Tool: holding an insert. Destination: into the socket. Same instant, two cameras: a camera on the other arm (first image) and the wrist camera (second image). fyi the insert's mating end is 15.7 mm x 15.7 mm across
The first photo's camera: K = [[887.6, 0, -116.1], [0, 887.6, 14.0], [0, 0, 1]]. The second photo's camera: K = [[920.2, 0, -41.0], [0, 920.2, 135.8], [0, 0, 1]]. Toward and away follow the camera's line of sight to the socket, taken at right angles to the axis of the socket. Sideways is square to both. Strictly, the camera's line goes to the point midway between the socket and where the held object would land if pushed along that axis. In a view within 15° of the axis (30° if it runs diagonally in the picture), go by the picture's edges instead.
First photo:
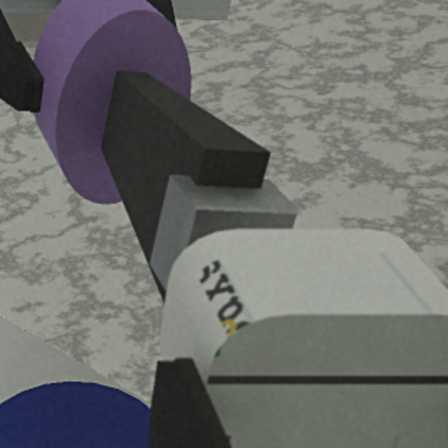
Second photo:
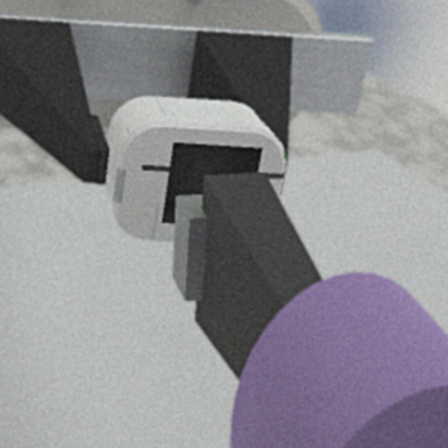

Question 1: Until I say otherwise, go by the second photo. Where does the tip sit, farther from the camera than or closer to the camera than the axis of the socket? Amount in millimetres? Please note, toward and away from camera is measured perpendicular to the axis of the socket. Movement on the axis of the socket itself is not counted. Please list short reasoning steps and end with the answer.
The second photo: tip at (217, 231), socket at (211, 186)
The first photo: tip at (235, 256), socket at (266, 302)
Let g be the gap along the axis, d the offset away from the second photo's camera, and s the offset to the right in the second photo
s ≈ -2.9 mm
In the second photo it looks 7.5 mm out along the axis: 0.44 g + 0.9 d + 0.02 s = 7.5
In the first photo it looks 7.1 mm out along the axis: 0.7 g - 0.28 d + 0.65 s = 7.1
Solving: g = 13.5 mm, d = 1.8 mm
Answer: Farther, 1.8 mm

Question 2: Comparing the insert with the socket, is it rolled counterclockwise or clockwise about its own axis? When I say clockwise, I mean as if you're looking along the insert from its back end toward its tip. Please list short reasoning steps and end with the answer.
Across its tip, its midline runs from (175, 234) to (260, 229)
Matched to the socket, that would run from (175, 230) to (259, 233)
So it's rolled about 6° counterclockwise
Answer: Counterclockwise

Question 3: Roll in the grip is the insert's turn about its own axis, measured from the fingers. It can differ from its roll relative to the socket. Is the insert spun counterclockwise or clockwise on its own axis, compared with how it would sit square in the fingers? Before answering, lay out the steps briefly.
Across its tip, its midline runs from (175, 234) to (260, 229)
Square in the fingers, that would run from (175, 232) to (260, 230)
So it's rolled about 2° counterclockwise
Answer: Counterclockwise

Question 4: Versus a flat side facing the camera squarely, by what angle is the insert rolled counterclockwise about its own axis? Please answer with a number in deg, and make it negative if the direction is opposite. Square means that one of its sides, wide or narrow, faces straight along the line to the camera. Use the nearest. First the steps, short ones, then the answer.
Across its tip, its midline runs from (175, 234) to (260, 229)
Square to the camera, that would run from (180, 253) to (255, 209)
So it's rolled about 31° clockwise
Answer: -31

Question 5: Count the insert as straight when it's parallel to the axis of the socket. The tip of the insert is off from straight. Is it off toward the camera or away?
toward

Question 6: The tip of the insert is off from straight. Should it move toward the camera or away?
away
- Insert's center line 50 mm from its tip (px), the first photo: (120, 106)
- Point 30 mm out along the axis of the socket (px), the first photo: (191, 175)
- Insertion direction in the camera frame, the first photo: [0.00, 0.37, -0.93]
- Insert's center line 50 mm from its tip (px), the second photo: (340, 425)
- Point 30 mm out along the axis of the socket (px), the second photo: (254, 261)
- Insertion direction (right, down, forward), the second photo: [0.03, -0.34, 0.94]
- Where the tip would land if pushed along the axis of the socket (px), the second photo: (201, 200)
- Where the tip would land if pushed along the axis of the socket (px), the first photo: (273, 321)
